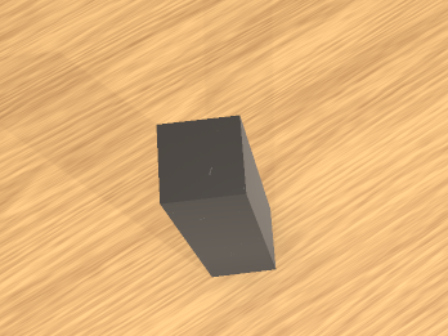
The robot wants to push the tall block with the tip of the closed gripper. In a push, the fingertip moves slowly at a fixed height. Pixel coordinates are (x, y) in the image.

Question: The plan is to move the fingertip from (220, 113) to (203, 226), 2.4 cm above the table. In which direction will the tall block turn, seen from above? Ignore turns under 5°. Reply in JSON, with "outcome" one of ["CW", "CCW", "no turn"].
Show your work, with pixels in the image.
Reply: In the image, it goes mostly down.
The center of mass is at (224, 206). Projected to the push's height, it's at (235, 229).
The push's line passes left of the center of mass.
Pushing down, left of the center of mass, turns it counterclockwise.
Answer: {"outcome": "CCW"}
